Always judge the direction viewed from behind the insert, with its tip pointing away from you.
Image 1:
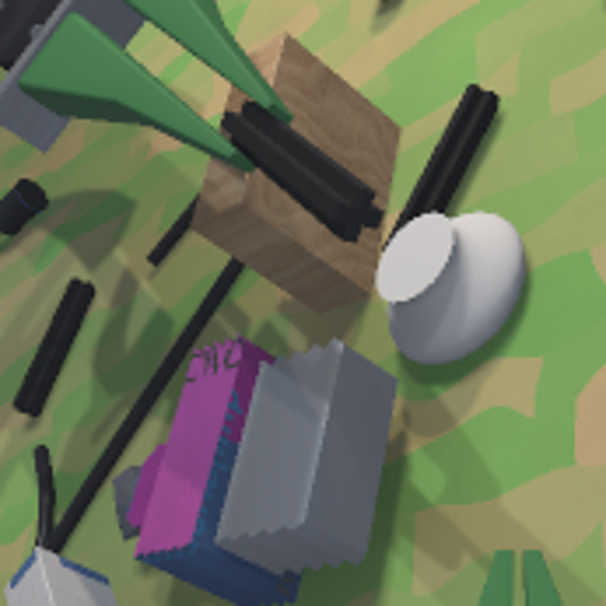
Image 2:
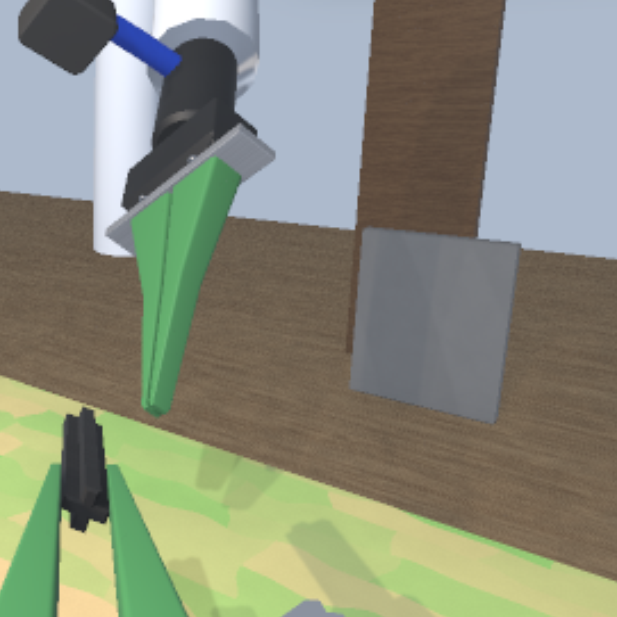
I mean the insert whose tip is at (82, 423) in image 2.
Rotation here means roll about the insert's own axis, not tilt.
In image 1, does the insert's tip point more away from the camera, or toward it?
toward
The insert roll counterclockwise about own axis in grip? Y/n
no
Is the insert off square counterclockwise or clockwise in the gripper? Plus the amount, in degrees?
clockwise, 19.8 degrees
